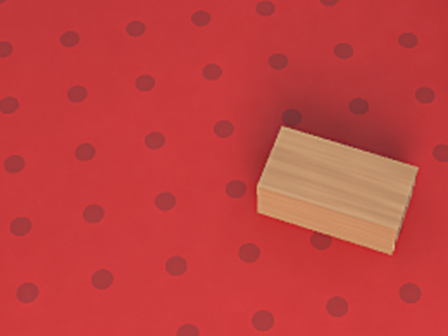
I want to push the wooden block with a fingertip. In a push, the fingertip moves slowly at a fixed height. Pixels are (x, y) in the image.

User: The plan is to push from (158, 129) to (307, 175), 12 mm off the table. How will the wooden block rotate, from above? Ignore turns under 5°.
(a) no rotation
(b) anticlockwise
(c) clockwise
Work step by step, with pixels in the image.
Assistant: In the image, it goes mostly right.
The center of mass is at (336, 190). Projected to the push's height, it's at (337, 186).
The push's line passes through the center of mass.
Pushing right, through the center of mass, slides it with almost no turn.
Answer: a
